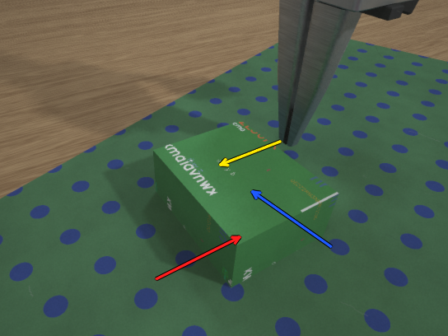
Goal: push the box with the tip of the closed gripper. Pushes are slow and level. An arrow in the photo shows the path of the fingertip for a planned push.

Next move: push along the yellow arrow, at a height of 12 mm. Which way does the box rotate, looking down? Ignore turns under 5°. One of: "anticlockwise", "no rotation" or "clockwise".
anticlockwise
